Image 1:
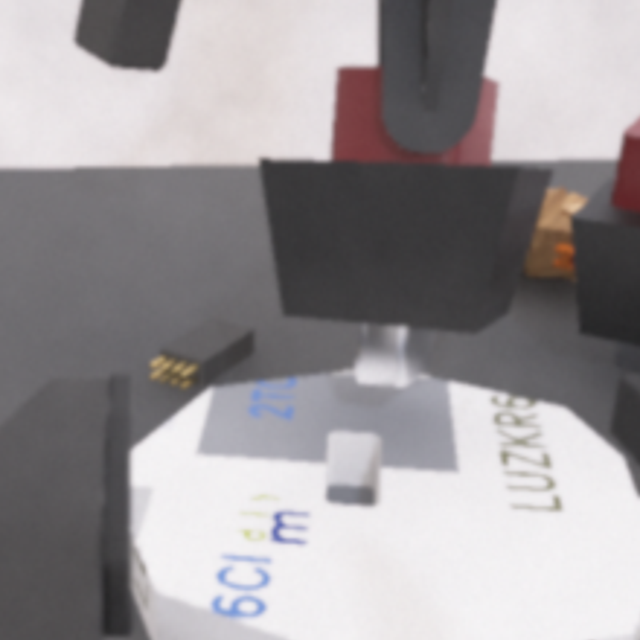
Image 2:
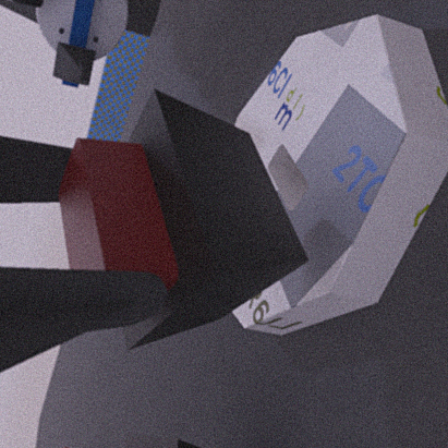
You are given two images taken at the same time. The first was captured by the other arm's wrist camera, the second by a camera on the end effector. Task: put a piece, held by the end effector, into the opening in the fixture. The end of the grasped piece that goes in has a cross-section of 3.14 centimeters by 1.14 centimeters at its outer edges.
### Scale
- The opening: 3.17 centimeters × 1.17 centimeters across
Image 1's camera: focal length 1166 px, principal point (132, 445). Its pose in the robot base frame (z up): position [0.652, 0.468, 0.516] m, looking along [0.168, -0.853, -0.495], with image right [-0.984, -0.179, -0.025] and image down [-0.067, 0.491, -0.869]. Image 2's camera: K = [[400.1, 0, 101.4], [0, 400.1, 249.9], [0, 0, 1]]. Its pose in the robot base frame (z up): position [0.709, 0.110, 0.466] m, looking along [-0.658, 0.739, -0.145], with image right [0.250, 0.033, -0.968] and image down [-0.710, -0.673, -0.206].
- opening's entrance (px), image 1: (353, 467)
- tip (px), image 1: (394, 375)
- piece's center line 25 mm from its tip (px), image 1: (404, 267)
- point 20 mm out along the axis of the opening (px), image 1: (360, 386)
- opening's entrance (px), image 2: (286, 175)
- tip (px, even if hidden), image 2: (269, 231)
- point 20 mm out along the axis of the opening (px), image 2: (237, 163)
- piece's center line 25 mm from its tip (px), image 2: (206, 230)
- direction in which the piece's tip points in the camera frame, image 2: [0.94, 0.00, 0.34]
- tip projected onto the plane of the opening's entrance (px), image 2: (296, 237)
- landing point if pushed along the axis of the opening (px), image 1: (391, 413)
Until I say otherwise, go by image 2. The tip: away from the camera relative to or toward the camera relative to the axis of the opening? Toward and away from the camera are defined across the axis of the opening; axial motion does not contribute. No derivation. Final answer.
toward
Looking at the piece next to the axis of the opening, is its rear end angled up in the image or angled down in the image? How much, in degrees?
down, 8°
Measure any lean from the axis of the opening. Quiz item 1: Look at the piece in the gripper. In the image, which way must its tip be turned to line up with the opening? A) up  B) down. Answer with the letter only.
B
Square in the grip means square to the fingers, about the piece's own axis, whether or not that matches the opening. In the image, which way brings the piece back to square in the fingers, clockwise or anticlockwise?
anticlockwise
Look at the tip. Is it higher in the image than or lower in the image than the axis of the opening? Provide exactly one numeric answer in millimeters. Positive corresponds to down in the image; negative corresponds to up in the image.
20
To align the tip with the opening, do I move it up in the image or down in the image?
up
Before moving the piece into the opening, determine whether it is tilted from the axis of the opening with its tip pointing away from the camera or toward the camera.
away
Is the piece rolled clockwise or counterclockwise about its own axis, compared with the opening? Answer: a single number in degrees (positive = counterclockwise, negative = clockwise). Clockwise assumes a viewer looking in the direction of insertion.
-16
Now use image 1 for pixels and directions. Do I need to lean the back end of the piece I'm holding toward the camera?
Yes.
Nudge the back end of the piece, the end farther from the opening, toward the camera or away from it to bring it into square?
Toward the camera
